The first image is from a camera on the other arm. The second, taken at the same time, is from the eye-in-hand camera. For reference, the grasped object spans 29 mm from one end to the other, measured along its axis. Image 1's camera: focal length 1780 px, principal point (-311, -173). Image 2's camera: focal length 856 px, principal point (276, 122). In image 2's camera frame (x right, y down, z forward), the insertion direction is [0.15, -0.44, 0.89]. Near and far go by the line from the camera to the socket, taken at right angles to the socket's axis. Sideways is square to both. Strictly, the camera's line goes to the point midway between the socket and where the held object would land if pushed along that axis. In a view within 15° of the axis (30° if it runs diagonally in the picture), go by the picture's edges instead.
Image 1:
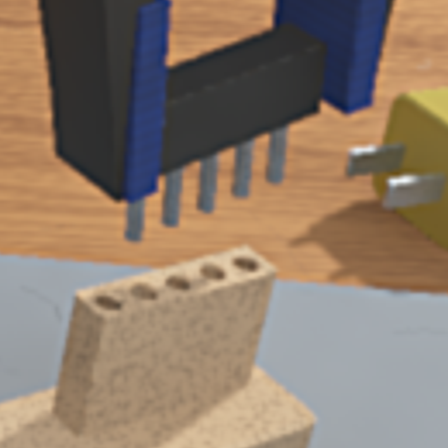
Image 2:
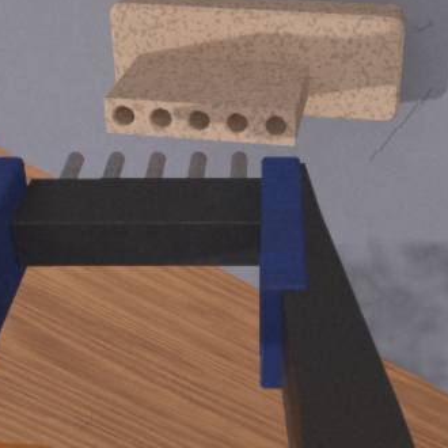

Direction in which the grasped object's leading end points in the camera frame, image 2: [-0.01, -0.46, 0.89]
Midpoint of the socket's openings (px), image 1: (178, 281)
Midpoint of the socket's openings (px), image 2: (198, 121)
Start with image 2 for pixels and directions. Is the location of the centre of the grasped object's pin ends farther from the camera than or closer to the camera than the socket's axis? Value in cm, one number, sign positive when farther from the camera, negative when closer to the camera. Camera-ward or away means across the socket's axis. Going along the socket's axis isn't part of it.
+0.47
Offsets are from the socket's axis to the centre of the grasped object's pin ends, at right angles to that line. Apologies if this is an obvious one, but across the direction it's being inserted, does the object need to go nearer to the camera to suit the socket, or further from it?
nearer
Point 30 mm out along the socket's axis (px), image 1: (212, 131)
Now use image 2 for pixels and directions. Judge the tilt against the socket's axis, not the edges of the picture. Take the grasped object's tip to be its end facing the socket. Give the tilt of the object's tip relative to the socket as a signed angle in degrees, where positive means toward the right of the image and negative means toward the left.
-8.2°
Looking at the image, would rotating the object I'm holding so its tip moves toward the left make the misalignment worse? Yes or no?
Yes
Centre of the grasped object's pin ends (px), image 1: (205, 207)
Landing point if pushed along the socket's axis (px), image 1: (191, 267)
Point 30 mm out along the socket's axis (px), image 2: (160, 196)
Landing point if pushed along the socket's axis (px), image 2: (173, 130)
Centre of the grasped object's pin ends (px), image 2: (157, 158)
